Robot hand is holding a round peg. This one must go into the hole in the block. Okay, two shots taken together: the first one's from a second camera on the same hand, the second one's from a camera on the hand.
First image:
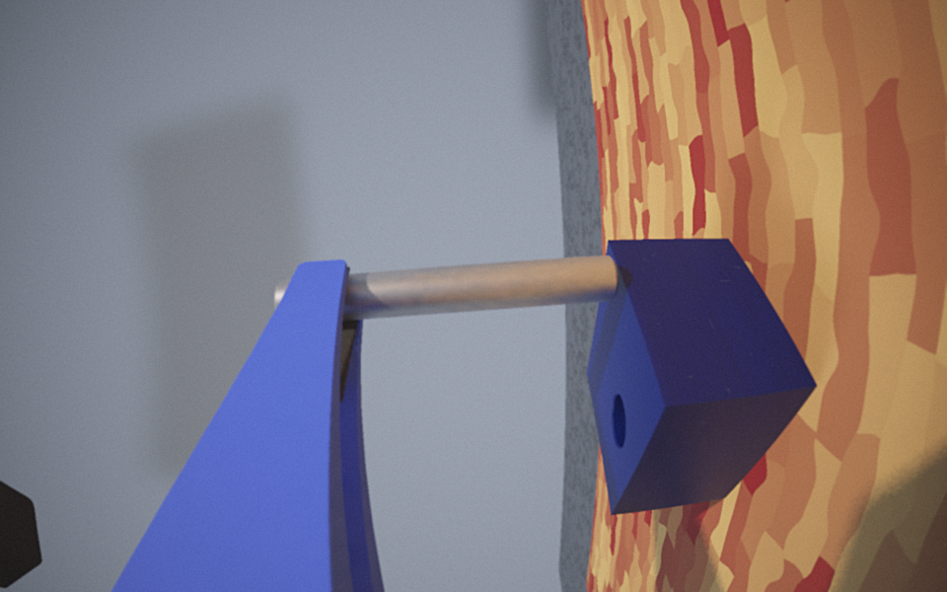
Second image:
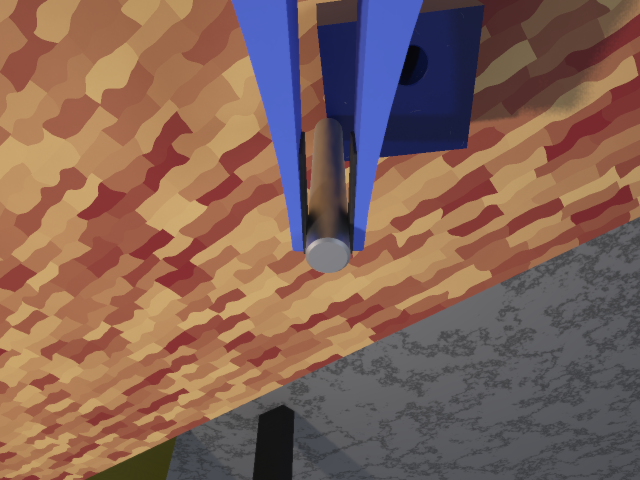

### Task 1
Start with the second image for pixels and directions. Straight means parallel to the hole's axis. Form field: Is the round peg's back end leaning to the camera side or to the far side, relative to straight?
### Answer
The back end leans 4° to the camera side.

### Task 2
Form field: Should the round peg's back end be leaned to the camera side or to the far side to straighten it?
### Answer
The back end should be leaned 4° to the far side.

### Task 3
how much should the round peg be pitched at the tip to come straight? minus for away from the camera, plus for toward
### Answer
+4°

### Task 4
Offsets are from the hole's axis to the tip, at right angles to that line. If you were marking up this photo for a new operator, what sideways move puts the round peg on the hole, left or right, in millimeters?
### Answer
Right, 34 mm

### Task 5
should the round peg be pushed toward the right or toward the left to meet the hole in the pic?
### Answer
toward the right

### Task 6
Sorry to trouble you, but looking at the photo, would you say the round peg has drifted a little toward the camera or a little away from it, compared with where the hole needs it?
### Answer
away

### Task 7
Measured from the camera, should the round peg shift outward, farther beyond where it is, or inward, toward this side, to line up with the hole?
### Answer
Inward

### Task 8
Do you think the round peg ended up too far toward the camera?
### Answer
No
